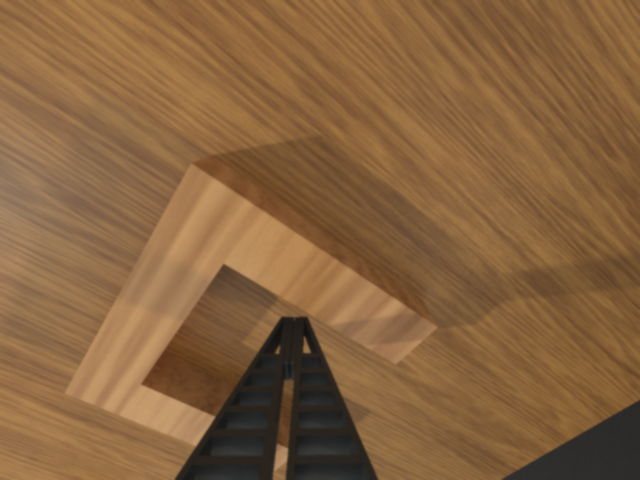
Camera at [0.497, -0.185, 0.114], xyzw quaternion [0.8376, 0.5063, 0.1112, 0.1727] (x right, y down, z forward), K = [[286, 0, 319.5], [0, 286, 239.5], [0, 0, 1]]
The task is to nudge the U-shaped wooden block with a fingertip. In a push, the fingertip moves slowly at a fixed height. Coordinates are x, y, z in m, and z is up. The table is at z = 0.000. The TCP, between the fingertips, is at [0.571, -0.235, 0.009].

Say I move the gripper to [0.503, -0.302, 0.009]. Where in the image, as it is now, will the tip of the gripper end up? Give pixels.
[73, 269]

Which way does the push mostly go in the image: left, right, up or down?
left

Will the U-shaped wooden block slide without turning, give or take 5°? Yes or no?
No

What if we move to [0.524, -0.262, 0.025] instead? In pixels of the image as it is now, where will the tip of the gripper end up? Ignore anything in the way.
[164, 292]

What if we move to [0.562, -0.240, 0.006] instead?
[276, 311]

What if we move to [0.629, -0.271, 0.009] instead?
[290, 421]

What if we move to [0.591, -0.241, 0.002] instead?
[304, 346]

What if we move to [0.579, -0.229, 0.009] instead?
[314, 331]

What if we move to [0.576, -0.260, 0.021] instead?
[249, 371]
